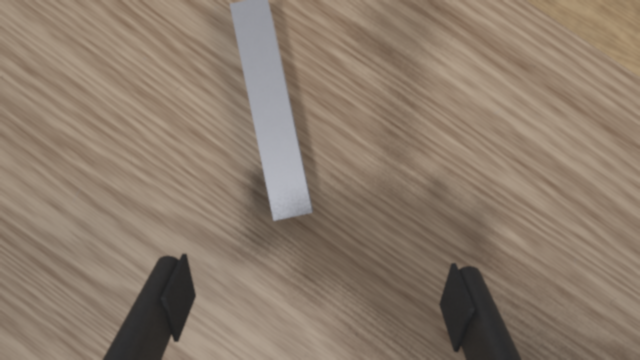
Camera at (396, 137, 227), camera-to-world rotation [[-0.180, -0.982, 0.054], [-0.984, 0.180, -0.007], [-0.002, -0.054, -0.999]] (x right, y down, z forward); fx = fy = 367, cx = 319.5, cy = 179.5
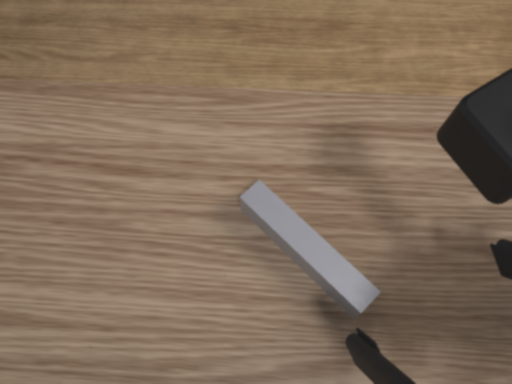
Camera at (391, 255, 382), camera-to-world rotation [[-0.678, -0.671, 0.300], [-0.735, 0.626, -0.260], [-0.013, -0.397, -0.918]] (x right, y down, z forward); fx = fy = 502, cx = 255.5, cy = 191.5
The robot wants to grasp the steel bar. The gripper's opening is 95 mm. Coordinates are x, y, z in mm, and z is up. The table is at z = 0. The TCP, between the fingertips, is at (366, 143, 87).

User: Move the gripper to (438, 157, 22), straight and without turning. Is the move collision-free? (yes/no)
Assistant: yes

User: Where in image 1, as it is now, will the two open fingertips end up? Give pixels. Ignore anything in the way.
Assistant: (187, 129) and (356, 135)
